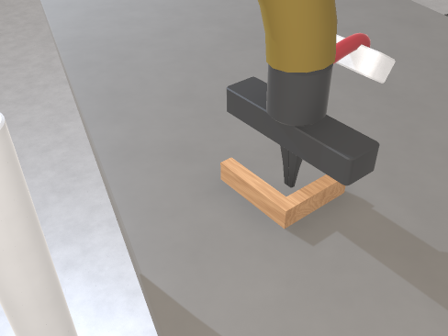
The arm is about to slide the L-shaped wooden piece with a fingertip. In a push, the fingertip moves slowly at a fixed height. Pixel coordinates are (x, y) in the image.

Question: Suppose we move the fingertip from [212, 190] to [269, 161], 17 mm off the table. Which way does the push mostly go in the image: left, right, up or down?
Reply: right

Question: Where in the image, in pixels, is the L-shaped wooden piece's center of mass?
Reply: [281, 192]

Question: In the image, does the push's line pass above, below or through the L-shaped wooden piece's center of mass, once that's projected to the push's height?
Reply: Above it

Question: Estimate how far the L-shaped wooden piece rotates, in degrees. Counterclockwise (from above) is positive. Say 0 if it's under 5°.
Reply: -37
